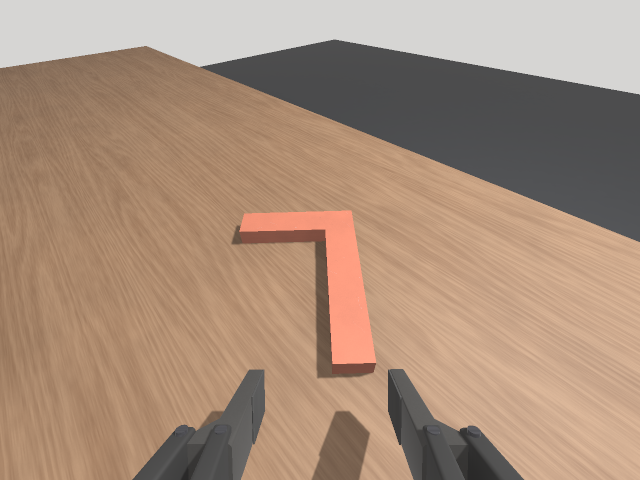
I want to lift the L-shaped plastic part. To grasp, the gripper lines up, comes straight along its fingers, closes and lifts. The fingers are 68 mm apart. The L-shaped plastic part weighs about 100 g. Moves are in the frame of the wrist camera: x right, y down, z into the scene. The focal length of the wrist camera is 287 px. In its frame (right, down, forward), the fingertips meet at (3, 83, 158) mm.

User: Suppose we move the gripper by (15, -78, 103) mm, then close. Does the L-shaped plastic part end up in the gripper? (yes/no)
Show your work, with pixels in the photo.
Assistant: Open fingertips: (302, 246) and (377, 245)
Their height above the table: 19 mm
Way in: clear.
The fingers overlap it by 9 mm from their tips.
Width at the pads: 28 mm
Once gripped, the pads press on it head-on.
Weight: about 100 g
Center of mass: (320, 256)
The pads can hold that.
Answer: yes
